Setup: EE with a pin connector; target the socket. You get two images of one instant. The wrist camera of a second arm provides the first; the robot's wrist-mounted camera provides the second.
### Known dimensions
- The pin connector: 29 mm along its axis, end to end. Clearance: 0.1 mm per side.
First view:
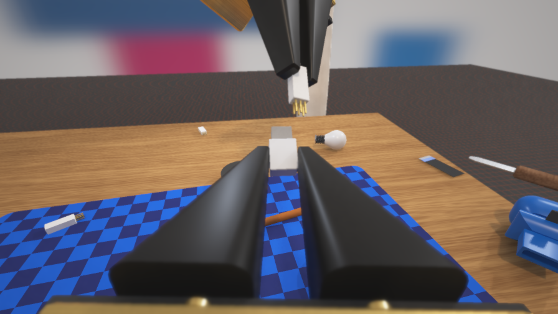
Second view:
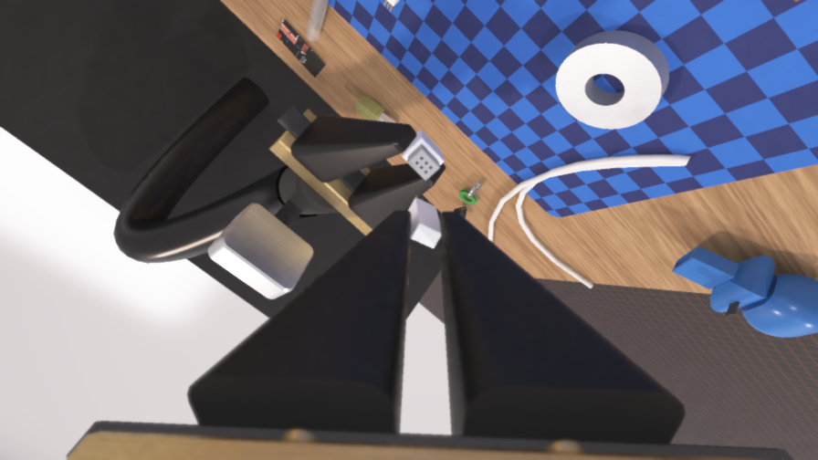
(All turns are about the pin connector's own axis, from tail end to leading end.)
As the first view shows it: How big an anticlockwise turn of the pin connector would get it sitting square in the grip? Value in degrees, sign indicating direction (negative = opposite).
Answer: -27

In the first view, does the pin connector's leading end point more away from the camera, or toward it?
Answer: toward
